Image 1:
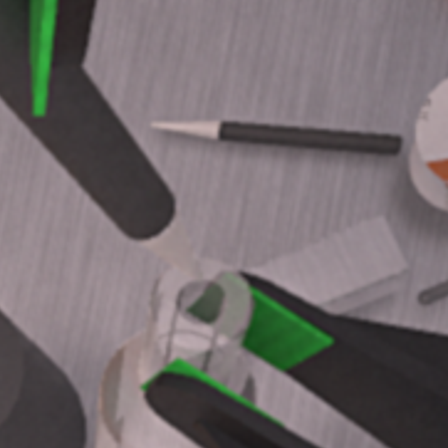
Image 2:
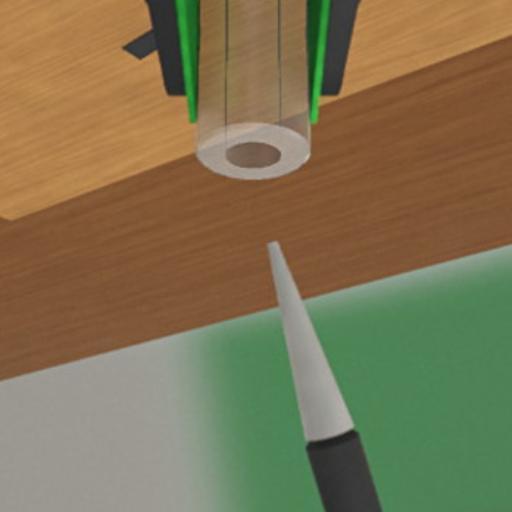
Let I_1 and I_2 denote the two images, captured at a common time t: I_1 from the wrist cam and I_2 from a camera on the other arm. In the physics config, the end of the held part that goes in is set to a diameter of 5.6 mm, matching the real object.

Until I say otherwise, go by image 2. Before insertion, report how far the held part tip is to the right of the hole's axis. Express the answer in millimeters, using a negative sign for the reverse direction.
2
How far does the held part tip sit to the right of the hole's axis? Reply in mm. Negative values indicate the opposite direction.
2
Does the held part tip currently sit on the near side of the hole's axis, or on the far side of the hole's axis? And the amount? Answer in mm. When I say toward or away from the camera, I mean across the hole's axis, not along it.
1 mm to the far side
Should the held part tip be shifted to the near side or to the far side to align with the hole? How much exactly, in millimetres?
1 mm to the near side
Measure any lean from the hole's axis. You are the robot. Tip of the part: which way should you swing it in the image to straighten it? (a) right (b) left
a
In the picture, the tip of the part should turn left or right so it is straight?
right
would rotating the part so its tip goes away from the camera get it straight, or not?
yes
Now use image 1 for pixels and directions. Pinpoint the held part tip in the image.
(198, 276)
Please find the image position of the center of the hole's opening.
(201, 302)
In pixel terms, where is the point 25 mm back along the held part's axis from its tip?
(139, 203)
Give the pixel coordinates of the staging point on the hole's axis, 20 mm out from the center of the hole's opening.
(222, 222)
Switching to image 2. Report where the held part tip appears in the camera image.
(272, 242)
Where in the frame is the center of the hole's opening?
(253, 155)
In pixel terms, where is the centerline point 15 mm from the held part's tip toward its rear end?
(311, 372)
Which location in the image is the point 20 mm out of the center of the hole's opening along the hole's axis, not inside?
(253, 328)
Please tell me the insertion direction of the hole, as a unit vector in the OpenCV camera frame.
[0.00, -0.98, 0.20]
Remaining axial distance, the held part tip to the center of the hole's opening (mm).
10 mm
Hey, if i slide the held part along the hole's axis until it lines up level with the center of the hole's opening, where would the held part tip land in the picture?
(271, 158)
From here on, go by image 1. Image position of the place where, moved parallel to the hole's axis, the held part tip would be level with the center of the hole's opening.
(189, 313)
